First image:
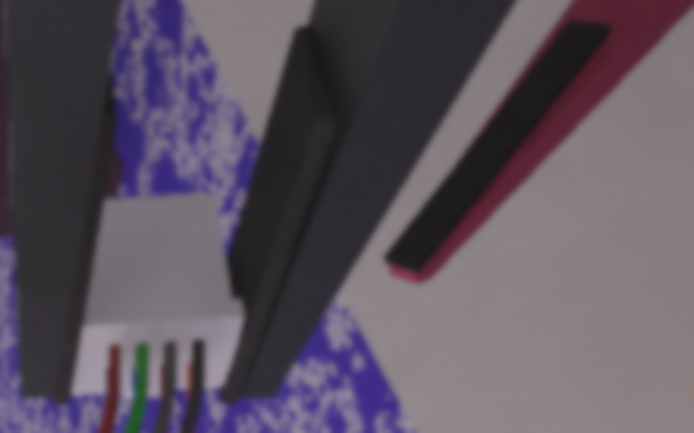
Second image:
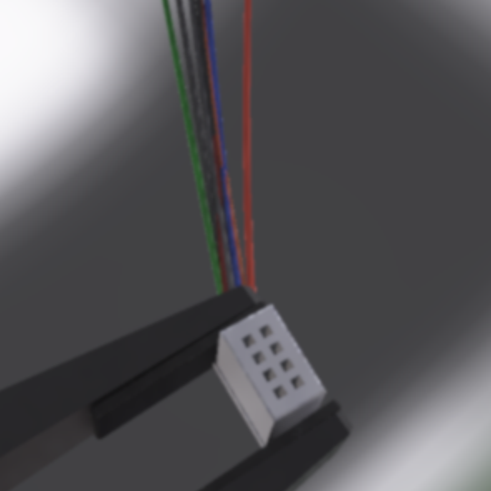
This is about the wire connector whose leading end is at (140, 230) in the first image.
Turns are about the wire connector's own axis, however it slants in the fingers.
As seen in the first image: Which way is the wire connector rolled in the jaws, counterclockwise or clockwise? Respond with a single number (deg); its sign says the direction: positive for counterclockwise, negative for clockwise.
+4

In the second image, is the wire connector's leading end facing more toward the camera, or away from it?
toward

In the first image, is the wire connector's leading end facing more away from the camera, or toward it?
away

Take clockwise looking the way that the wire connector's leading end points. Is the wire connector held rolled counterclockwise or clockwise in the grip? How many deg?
counterclockwise, 4 deg

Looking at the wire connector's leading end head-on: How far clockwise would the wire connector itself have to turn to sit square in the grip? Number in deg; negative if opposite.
-4
